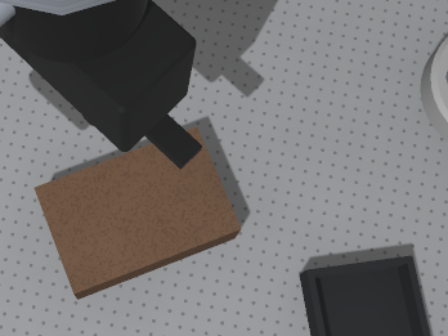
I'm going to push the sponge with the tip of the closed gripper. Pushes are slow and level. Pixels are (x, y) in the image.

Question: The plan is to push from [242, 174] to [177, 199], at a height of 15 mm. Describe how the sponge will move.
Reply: It slides along with almost no turn.
